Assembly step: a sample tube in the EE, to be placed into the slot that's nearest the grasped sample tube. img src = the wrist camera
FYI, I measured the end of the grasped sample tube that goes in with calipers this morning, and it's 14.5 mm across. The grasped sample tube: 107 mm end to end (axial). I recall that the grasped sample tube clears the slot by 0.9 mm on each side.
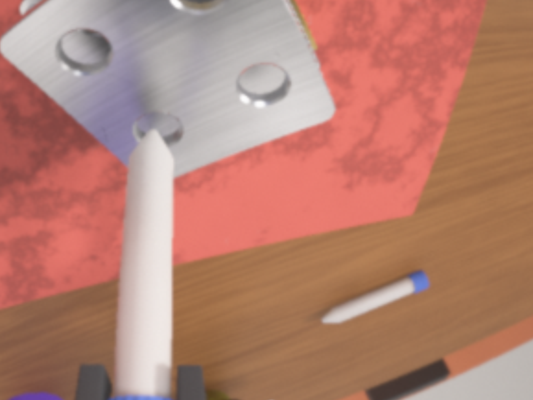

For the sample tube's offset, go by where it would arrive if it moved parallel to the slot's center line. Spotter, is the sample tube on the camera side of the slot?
Yes

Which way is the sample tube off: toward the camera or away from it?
Toward the camera, 2.2 mm.

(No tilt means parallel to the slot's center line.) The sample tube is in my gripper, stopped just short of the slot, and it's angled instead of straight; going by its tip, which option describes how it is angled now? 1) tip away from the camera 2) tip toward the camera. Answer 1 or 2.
2

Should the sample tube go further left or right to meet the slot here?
right
